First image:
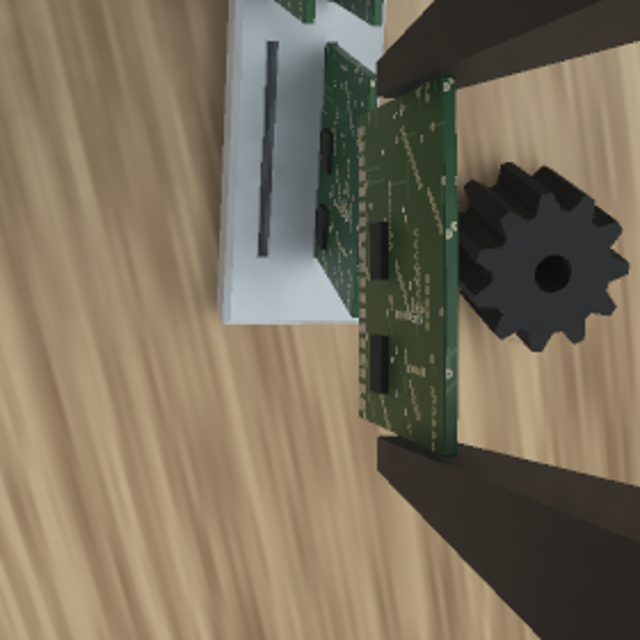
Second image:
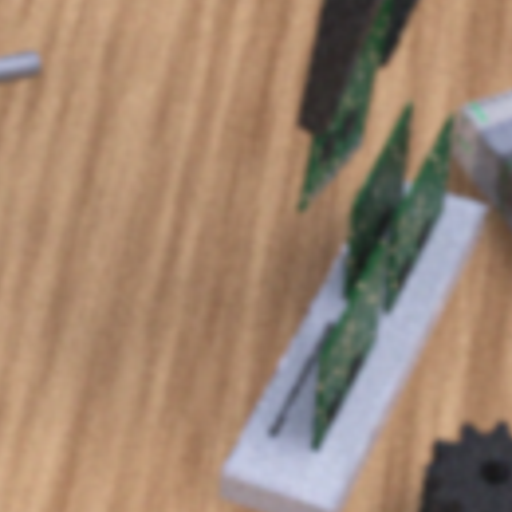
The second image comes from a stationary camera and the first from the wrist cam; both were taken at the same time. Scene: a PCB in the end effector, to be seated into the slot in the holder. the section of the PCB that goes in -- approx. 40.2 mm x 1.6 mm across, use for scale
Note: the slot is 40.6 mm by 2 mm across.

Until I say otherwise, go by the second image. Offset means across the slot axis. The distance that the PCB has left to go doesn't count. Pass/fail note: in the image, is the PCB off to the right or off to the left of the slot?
Off to the right

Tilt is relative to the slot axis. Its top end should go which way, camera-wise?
Toward the camera.

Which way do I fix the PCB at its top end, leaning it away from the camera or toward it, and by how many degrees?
Toward the camera, 18°

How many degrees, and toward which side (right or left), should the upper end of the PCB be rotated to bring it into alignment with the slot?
6° to the left

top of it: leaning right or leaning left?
right
